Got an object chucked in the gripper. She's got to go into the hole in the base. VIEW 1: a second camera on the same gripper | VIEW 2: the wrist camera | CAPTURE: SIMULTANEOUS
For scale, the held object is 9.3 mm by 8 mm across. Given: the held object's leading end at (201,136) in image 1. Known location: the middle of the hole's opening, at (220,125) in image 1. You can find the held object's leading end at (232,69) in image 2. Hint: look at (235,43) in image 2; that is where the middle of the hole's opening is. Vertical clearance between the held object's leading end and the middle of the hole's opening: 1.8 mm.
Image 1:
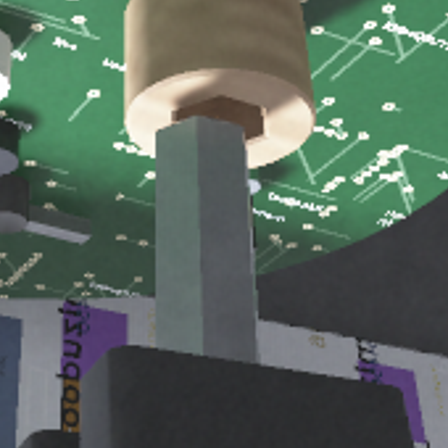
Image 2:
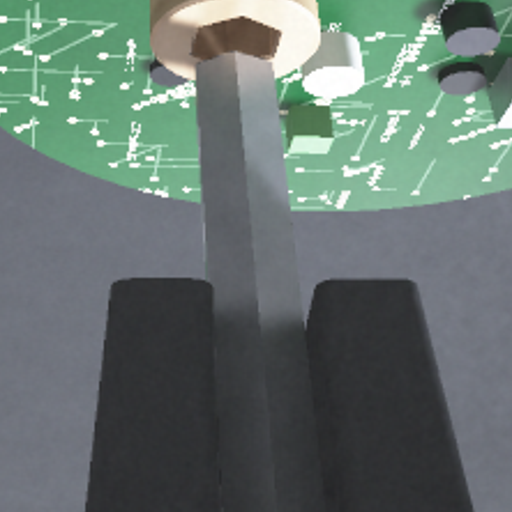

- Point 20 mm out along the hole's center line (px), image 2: (250,237)
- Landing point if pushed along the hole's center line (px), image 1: (200,119)
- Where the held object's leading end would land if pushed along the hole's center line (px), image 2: (231,54)
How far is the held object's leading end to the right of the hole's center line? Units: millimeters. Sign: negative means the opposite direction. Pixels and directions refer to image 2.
0
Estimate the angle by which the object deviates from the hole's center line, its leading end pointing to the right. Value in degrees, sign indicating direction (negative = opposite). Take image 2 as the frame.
-1
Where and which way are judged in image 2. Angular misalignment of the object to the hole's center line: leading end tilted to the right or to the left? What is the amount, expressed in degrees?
Left, 1 deg
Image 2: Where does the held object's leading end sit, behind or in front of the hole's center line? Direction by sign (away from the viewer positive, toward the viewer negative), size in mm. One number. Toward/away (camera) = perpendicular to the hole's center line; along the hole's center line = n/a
2
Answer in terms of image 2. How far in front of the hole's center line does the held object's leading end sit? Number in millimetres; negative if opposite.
-2
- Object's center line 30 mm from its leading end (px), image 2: (261,391)
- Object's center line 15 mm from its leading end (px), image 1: (207,299)
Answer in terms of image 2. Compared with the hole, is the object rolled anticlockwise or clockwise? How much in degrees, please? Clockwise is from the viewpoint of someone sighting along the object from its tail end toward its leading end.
Anticlockwise, 6 deg
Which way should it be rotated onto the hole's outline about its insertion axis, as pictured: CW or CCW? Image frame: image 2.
CW
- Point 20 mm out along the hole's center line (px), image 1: (235,344)
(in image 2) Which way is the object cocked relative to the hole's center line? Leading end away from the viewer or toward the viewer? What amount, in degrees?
Toward, 1 deg
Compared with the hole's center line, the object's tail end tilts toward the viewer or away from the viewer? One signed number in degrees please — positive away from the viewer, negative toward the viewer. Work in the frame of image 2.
1
